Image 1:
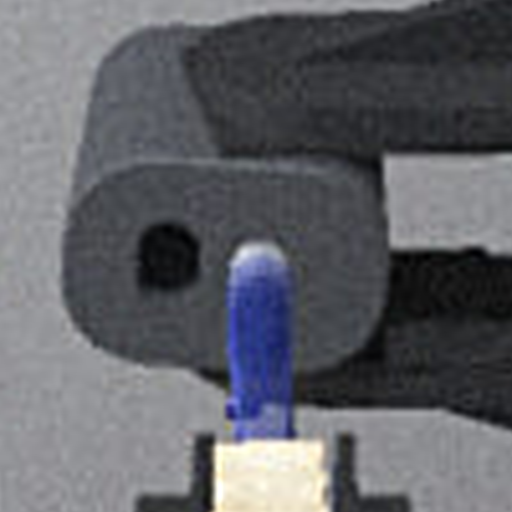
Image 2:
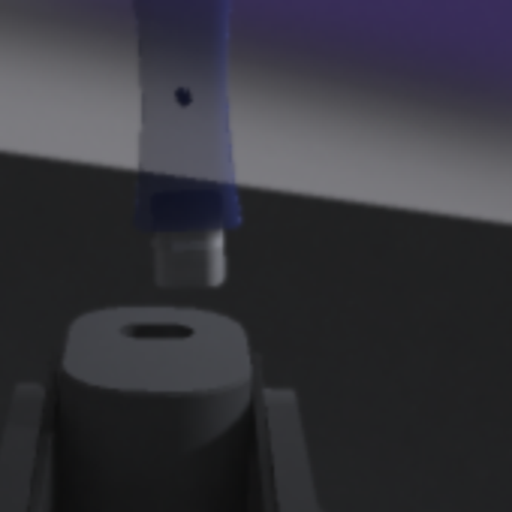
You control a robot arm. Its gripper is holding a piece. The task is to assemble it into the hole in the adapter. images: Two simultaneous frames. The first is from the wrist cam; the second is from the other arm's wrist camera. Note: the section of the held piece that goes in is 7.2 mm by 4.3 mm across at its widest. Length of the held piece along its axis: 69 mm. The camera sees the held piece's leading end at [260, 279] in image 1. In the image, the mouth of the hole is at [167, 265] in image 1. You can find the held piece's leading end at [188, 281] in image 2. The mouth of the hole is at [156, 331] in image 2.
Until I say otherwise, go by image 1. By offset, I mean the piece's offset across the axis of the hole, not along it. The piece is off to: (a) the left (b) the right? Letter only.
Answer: b

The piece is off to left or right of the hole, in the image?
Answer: Right

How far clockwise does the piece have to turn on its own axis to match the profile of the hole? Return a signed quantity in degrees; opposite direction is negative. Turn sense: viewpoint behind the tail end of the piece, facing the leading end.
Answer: 4

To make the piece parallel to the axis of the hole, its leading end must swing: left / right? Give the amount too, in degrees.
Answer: 1 degree right

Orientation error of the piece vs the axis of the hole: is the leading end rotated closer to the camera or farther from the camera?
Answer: closer

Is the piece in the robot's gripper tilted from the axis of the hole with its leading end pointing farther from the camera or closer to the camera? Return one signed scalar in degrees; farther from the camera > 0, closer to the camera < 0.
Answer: -3

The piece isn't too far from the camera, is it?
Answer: No, it isn't.

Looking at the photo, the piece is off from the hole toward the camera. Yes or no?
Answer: Yes

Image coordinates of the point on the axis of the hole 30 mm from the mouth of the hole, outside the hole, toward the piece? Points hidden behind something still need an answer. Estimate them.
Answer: [148, 451]

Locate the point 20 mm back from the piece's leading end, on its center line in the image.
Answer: [263, 415]

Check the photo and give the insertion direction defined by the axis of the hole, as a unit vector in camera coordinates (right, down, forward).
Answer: [-0.01, -0.38, 0.93]

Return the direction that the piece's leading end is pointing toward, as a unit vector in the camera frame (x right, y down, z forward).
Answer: [-0.03, -0.42, 0.91]

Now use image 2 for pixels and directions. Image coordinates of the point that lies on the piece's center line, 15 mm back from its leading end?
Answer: [185, 137]

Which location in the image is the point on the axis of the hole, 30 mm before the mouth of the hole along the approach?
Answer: [162, 55]

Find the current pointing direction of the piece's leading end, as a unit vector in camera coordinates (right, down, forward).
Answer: [0.03, 0.98, 0.22]

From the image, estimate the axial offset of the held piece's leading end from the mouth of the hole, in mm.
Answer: 7.8

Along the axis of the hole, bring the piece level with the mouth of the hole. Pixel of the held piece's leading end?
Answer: [186, 354]

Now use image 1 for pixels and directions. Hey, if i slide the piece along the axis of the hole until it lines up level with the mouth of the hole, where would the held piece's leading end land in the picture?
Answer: [261, 237]

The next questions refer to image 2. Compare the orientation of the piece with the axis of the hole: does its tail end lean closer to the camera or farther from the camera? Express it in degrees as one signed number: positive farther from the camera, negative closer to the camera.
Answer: -2

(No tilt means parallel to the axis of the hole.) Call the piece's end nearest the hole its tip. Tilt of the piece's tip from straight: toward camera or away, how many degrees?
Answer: Away, 2°
